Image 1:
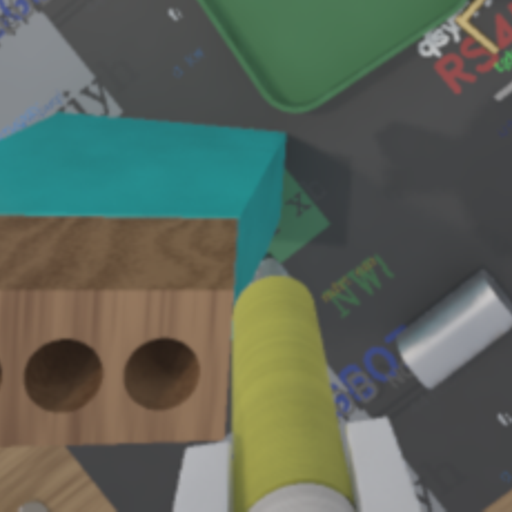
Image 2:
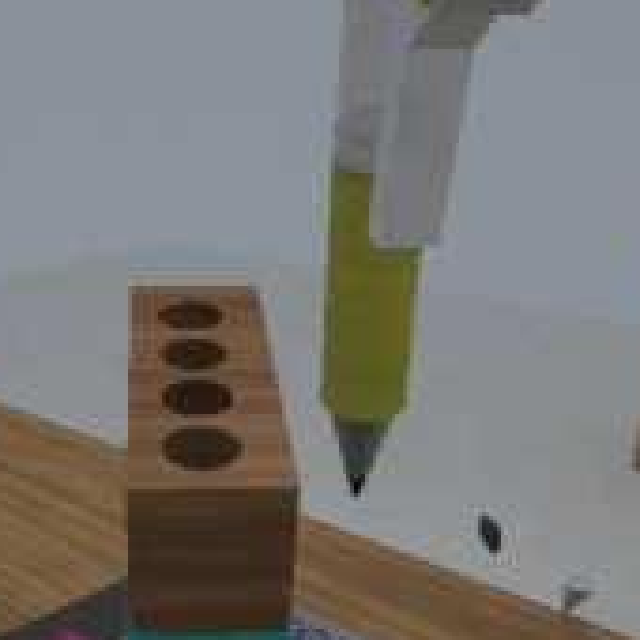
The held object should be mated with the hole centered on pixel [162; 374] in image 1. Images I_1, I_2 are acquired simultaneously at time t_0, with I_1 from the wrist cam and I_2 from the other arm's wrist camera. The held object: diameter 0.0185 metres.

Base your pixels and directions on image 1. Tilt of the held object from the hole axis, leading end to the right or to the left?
Left
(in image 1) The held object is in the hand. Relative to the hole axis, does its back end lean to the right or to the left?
Right
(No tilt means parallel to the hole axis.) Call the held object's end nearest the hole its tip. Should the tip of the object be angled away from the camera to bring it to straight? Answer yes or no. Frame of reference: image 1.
yes
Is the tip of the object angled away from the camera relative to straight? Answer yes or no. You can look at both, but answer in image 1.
no
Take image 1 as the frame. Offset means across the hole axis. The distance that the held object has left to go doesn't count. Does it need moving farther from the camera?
Yes.
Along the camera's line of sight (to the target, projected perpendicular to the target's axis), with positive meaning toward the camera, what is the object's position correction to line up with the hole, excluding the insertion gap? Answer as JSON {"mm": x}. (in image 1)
{"mm": -35.4}
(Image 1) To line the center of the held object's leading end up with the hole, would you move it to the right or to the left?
Left
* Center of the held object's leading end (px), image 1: [268, 255]
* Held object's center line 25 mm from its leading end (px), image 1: [274, 311]
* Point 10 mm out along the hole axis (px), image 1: [156, 400]
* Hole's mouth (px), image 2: [201, 447]
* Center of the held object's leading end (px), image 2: [356, 494]
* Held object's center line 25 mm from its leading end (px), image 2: [362, 403]
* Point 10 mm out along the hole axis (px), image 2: [202, 414]
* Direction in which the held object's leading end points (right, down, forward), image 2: [0.04, 0.84, 0.55]
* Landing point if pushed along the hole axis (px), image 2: [354, 507]
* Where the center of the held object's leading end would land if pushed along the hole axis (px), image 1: [268, 249]
